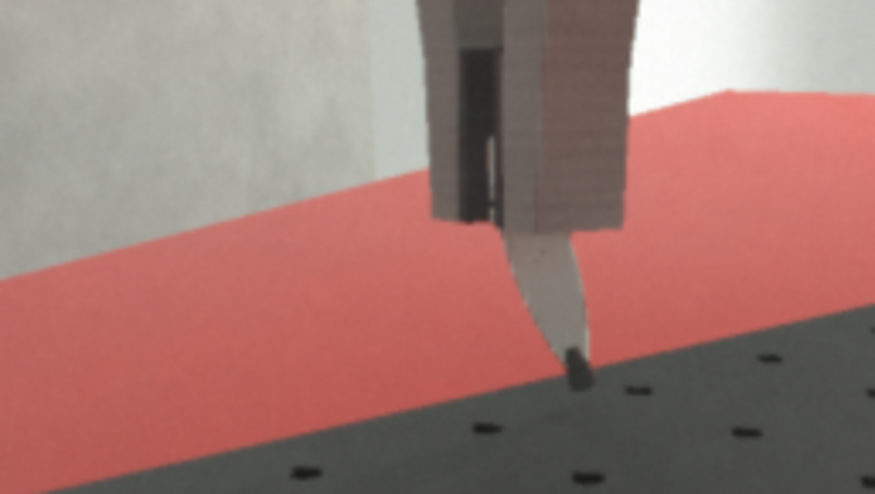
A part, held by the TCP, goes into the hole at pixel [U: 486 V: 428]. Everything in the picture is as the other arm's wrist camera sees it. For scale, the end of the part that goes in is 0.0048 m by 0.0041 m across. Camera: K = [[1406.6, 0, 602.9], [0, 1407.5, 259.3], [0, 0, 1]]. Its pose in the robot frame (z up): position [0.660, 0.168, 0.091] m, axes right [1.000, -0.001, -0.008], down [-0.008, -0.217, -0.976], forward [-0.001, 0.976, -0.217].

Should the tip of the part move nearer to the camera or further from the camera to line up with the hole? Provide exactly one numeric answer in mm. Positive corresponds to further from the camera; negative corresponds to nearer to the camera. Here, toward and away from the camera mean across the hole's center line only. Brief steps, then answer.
Lower end at (584, 386), hole at (486, 428)
Gap along the axis ≈ 2.9 mm
Pushed straight in, it lands at (584, 404)
Its miss has a component of 22.1 px further from the camera
Scale that way ≈ 2.13 px/mm
Offset = 22.1 / 2.13 = 10.4 mm
=> -10.4

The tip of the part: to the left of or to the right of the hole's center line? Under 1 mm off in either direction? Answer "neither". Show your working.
Lower end at (584, 386), hole at (486, 428)
Gap along the axis ≈ 2.9 mm
Pushed straight in, it lands at (584, 404)
Its miss has a component of 98.1 px to the right
Scale that way ≈ 6.57 px/mm
Offset = 98.1 / 6.57 = 14.9 mm
=> right

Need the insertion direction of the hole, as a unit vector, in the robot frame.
[0.00, 0.00, -1.00]

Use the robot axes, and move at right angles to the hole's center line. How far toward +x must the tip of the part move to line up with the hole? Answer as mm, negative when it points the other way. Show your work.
Move to the right ≈ -14.9 mm, along [1.00, 0.05, 0.00]
Move further from the camera ≈ -10.4 mm, along [-0.05, 1.00, 0.00]
x: -14.9 × 1.0 + -10.4 × -0.05 = -14.4 mm
=> -14.4

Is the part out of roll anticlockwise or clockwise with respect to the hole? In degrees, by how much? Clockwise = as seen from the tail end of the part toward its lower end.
Unclear from this view: probably between 69° clockwise and 17° clockwise. I'd look again from closer, or from another side.

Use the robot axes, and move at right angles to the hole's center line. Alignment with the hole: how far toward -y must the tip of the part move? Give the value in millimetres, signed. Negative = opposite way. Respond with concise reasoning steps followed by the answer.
Move to the right ≈ -14.9 mm, along [1.00, 0.05, 0.00]
Move further from the camera ≈ -10.4 mm, along [-0.05, 1.00, 0.00]
y: -14.9 × 0.05 + -10.4 × 1.0 = -11.1 mm
=> 11.1

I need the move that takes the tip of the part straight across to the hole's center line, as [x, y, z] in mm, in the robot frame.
[-14.4, -11.1, 0.0]

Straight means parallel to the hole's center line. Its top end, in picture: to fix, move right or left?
right

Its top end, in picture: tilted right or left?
left

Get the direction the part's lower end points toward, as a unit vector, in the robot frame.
[0.28, 0.12, -0.95]
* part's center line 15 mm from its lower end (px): (555, 300)
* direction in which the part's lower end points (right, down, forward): [0.28, 0.90, 0.32]
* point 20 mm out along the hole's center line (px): (482, 297)
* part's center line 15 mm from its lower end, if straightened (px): (582, 292)
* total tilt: 18°
